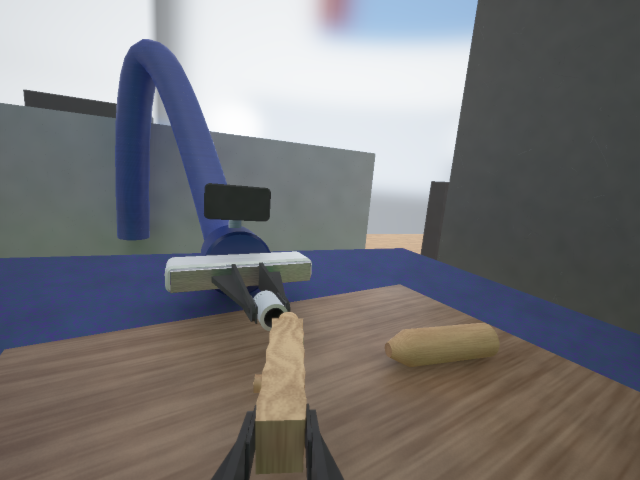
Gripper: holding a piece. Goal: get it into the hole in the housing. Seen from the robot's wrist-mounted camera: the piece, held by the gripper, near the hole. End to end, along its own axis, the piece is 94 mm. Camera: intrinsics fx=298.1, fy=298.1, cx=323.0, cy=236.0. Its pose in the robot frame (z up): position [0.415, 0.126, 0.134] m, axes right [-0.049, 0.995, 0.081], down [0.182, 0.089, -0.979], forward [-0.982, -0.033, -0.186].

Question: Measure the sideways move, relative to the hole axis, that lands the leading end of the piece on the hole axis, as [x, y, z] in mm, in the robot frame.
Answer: [3.4, -6.6, 0.2]

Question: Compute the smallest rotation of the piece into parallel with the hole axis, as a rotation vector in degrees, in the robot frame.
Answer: [0, -1, 20]

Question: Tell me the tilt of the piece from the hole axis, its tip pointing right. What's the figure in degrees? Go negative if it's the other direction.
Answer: +20

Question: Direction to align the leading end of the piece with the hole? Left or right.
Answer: left

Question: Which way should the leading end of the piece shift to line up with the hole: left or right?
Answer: left

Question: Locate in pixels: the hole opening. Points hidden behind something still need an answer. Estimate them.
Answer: (274, 317)

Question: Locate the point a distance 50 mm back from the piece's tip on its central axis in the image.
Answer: (285, 368)

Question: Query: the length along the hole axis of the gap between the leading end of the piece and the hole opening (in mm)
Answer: 6.9 mm

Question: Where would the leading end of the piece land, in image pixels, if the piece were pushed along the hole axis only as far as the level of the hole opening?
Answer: (285, 316)
